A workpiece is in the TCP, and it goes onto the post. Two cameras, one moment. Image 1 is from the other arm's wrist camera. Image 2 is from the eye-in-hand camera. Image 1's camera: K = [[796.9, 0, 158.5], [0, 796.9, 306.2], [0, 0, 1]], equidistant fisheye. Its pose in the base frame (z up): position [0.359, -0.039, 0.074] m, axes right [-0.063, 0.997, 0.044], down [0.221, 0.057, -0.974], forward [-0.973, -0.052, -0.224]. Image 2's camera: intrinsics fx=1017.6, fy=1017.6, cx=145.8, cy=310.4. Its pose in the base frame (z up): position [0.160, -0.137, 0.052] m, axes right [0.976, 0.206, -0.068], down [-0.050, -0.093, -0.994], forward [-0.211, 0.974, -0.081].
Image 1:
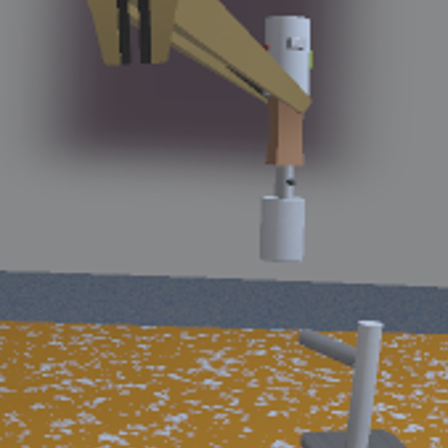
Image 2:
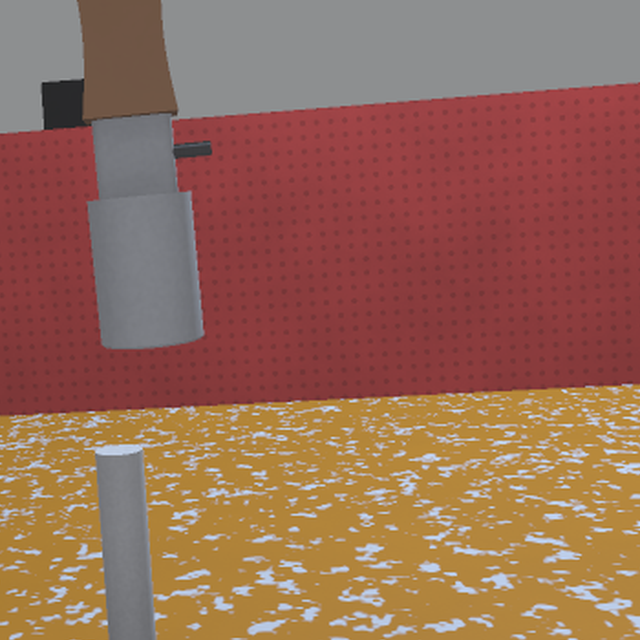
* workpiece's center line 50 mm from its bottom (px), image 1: (286, 83)
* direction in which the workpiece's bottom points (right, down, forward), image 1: [-0.02, 0.98, 0.20]
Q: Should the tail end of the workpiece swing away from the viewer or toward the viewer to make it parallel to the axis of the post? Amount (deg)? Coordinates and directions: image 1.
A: toward, 1°
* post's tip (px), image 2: (118, 449)
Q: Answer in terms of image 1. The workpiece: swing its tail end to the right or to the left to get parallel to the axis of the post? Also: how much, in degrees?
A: right, 2°
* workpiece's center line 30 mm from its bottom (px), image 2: (128, 91)
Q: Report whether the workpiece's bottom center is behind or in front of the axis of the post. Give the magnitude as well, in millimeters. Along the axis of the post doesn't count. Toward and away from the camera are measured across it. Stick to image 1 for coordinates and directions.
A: in front, 18 mm
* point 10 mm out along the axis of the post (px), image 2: (114, 386)
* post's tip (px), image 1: (370, 323)
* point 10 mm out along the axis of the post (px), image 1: (374, 291)
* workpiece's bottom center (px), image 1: (280, 259)
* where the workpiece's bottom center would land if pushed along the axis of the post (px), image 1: (275, 328)
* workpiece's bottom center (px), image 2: (152, 341)
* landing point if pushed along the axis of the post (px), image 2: (164, 504)
